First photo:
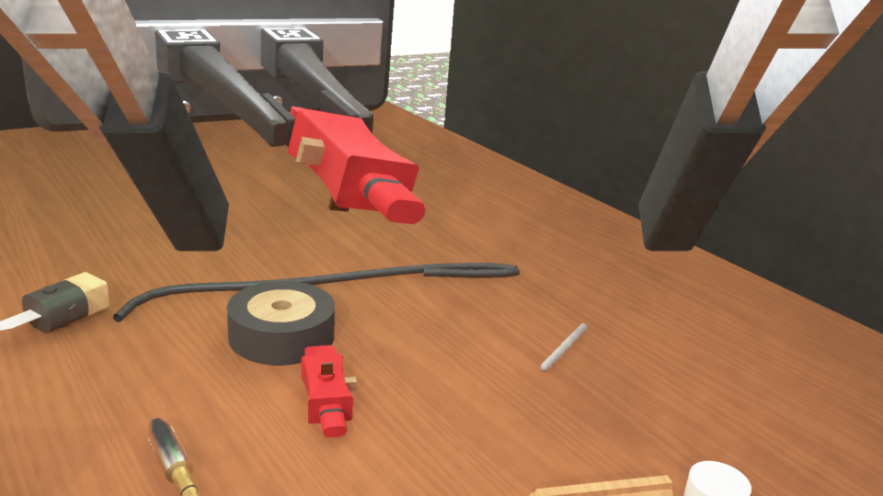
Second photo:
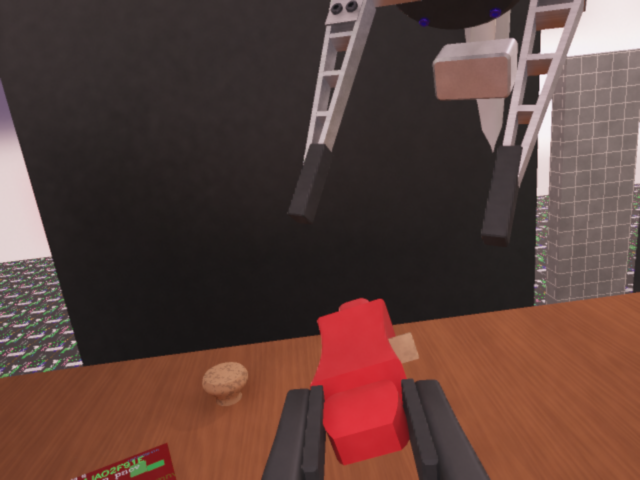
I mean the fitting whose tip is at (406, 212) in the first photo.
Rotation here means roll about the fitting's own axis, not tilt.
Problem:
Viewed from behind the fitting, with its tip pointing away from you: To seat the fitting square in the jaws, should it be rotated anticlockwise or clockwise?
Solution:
clockwise
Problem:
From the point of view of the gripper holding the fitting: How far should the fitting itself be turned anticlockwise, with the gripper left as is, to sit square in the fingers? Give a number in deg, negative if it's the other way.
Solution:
-13
